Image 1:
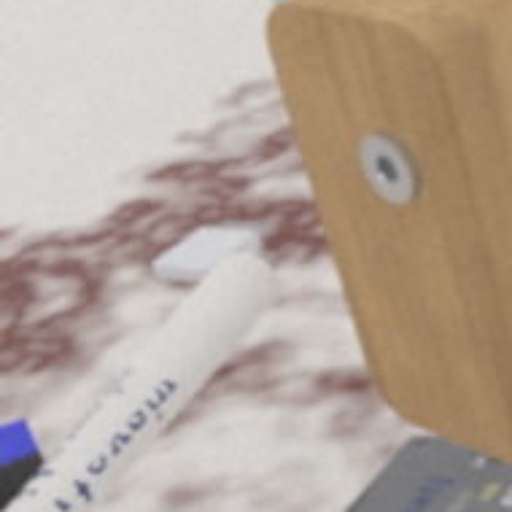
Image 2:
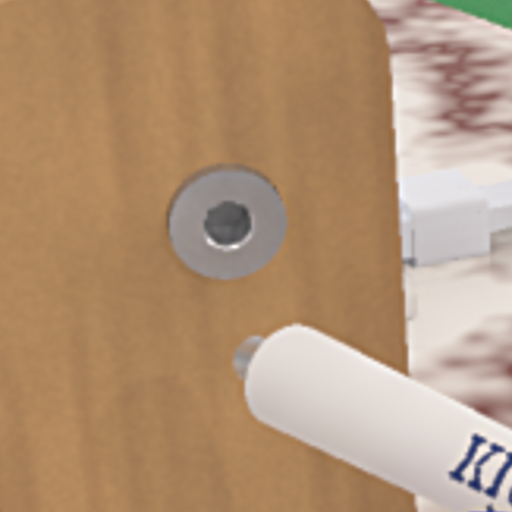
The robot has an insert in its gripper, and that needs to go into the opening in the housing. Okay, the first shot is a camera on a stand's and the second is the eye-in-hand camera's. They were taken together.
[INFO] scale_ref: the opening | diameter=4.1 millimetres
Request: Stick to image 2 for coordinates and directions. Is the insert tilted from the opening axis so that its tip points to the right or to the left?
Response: Left
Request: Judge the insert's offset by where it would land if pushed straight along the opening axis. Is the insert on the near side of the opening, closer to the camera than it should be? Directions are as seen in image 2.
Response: No
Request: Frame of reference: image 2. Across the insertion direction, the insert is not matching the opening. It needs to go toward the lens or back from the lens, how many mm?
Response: Toward the lens, 3.2 mm.
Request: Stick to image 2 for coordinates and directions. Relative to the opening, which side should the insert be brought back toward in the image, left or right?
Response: Right
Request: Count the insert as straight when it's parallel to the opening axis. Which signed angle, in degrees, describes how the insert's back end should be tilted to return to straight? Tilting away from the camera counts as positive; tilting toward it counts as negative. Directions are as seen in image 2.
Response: -7.7°
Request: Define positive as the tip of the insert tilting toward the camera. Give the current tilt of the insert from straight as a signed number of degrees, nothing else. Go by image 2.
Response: 7.7
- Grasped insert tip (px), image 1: (264, 261)
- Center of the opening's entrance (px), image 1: (386, 170)
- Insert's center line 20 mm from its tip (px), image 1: (187, 351)
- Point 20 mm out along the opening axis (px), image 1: (260, 239)
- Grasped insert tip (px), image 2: (251, 357)
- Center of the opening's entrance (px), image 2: (228, 225)
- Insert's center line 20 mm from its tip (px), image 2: (412, 436)
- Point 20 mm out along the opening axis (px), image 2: (263, 315)
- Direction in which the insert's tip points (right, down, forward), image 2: [-0.73, -0.29, 0.63]
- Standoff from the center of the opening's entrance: 19.8 mm
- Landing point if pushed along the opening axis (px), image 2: (217, 265)
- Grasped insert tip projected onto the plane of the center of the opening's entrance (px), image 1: (387, 192)
